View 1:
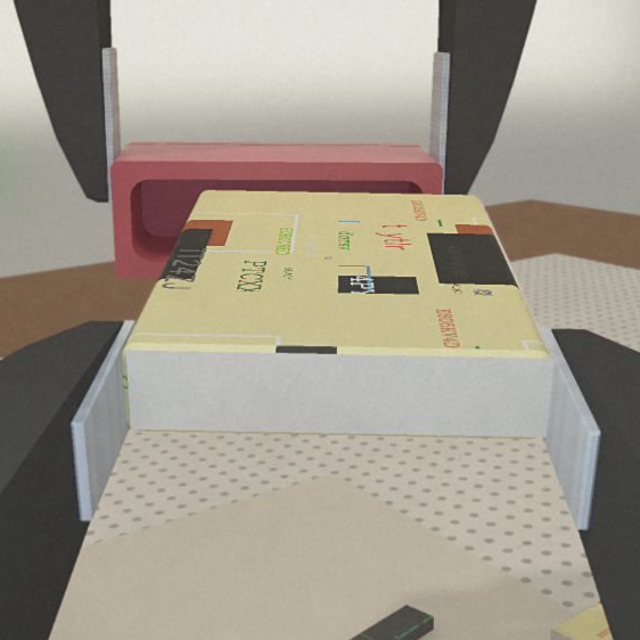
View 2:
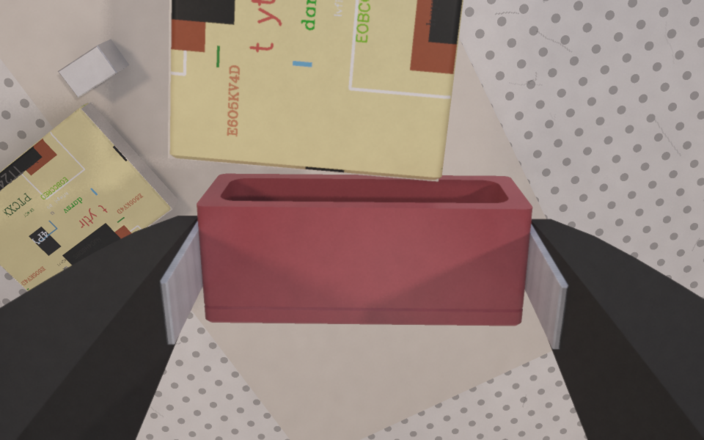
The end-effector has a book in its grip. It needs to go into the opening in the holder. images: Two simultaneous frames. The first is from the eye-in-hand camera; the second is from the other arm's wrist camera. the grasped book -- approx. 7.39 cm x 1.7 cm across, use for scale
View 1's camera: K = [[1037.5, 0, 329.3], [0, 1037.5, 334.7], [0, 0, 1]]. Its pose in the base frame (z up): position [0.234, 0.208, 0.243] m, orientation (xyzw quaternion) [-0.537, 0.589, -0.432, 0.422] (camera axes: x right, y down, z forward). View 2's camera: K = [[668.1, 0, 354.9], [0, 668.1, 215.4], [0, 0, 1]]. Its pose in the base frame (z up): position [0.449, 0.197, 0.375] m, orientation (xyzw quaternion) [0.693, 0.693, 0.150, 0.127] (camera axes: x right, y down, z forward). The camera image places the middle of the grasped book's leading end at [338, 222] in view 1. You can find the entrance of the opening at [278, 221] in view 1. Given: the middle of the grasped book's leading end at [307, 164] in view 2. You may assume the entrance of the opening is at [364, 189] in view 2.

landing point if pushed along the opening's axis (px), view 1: [336, 216]
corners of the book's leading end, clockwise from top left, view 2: [169, 158], [184, 148], [434, 170], [440, 181]
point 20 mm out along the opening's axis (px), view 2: [364, 120]
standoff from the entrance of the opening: 7.6 mm
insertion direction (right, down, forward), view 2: [0.00, 0.95, 0.33]
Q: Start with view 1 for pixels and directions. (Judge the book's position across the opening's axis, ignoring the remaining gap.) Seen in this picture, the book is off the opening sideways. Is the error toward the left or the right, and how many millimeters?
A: Toward the right, 15.9 mm
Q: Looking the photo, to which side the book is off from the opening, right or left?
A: Right
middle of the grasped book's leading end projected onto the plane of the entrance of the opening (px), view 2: [308, 190]
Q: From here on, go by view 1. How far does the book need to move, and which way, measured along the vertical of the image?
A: 1.1 mm toward the bottom
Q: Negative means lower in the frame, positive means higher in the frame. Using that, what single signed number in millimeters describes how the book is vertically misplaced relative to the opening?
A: +1.1 mm
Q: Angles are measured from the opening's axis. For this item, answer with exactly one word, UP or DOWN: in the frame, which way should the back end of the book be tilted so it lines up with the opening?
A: UP
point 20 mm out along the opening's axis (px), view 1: [280, 238]
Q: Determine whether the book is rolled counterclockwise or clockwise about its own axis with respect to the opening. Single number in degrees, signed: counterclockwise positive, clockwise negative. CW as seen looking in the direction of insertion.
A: 0
